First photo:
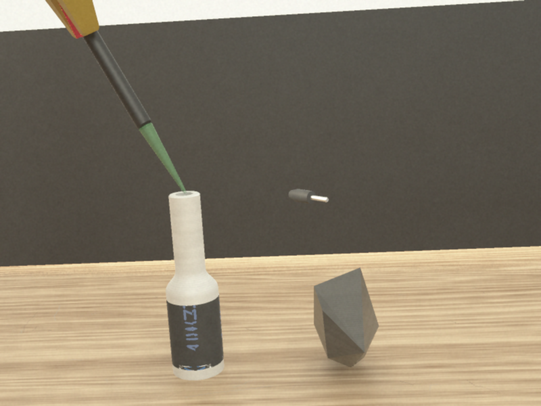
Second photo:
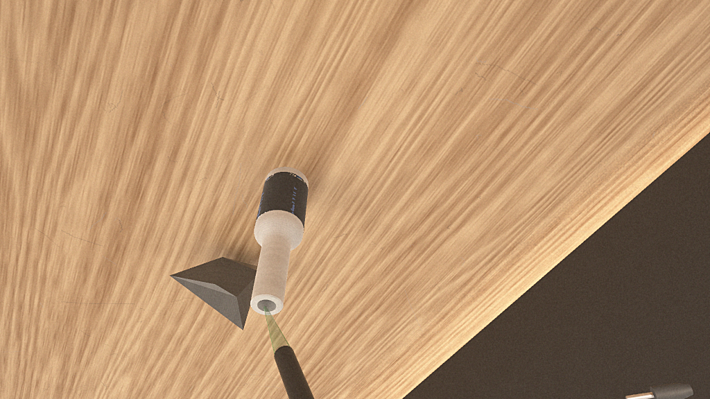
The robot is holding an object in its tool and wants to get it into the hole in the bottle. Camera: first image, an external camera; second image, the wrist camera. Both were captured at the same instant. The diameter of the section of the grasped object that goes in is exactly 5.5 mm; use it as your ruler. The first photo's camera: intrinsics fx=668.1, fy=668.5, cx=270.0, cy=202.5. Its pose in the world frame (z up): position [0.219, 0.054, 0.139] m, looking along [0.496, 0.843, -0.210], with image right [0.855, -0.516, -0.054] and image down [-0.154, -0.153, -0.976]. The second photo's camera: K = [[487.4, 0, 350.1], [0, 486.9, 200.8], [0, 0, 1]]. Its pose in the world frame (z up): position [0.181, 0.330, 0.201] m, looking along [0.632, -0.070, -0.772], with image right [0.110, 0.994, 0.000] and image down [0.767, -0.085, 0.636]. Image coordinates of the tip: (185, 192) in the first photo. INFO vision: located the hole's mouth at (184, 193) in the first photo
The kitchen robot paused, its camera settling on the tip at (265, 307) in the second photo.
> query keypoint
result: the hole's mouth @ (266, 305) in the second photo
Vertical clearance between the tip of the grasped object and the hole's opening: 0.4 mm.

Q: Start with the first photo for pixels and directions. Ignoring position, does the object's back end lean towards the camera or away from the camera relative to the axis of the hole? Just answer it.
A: away
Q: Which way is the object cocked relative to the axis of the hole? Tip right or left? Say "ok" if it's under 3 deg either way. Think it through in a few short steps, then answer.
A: Tip at (185, 192)
50 mm back along its center line: (117, 79)
If it were straight, that would be at (174, 57)
The difference has a component of 60.2 px left
At about 2.74 px/mm, that's 60.2 / 2.74 = 22.0 mm
Its back end leans asin(22.0 / 50) = 26° that way, so its tip points right
So: right
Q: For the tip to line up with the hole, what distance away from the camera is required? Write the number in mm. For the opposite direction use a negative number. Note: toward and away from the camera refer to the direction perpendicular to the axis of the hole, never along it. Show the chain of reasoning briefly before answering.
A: The first photo: tip at (185, 192), hole at (184, 193)
The second photo: tip at (265, 307), hole at (266, 305)
Let g be the gap along the axis, d the offset away from the first photo's camera, and s the offset to the right in the first photo
s ≈ 0.5 mm
In the first photo it looks 0.3 mm out along the axis: 0.98 g + 0.19 d = 0.3
In the second photo it looks -0.5 mm across the axis (right is positive): 1.0 d - 0.08 s = -0.5
Solving: g = 0.4 mm, d = -0.5 mm
So: 0.5
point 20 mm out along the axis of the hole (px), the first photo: (179, 141)
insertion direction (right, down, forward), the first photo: [0.05, 0.98, 0.21]
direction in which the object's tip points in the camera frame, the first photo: [0.51, 0.86, 0.02]
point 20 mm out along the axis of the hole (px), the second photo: (258, 354)
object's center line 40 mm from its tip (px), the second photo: (291, 373)
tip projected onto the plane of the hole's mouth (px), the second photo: (265, 306)
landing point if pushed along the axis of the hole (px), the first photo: (185, 194)
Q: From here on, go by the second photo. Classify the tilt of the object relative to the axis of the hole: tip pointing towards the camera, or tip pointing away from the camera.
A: away
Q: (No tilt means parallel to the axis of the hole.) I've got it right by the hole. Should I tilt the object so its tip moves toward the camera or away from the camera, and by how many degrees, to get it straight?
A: Tip toward the camera, 26°
